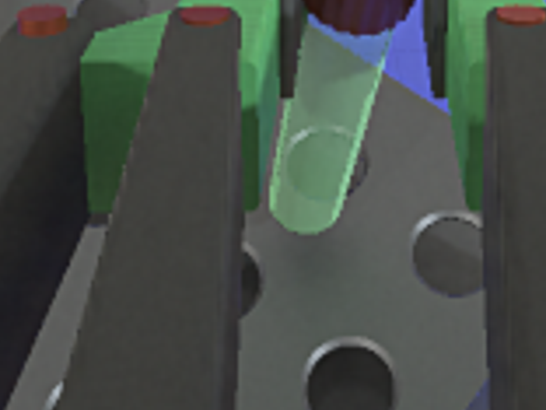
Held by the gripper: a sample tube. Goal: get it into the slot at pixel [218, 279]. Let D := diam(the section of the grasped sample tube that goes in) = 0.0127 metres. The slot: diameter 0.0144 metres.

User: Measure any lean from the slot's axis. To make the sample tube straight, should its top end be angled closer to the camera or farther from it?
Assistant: It should be angled farther from the camera.
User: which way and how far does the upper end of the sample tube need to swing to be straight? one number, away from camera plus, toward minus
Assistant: +5°
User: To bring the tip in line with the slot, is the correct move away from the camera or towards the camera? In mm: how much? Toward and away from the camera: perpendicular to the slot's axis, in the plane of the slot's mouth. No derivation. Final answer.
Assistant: 6.9 mm towards
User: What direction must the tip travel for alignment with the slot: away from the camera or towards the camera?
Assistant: Towards
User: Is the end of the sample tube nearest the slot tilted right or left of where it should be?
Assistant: left
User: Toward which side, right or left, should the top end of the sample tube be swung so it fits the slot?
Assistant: left
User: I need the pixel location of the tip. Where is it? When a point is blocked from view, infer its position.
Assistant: (304, 200)
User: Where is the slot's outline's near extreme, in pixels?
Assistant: (222, 319)
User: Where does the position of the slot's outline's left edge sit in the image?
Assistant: (176, 287)
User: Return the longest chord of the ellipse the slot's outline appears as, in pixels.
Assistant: 85
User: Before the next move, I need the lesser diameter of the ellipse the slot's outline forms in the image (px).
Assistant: 77
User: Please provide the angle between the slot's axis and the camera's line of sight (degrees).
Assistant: 26
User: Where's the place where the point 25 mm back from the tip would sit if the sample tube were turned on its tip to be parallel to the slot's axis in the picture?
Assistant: (299, 121)
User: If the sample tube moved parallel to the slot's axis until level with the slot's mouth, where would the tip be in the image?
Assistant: (306, 227)
